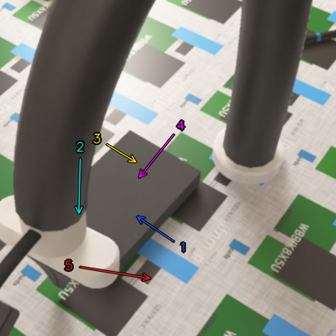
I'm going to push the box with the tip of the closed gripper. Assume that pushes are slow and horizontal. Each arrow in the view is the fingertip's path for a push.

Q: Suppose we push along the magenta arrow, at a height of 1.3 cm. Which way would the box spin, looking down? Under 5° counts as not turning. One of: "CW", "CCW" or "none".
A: none
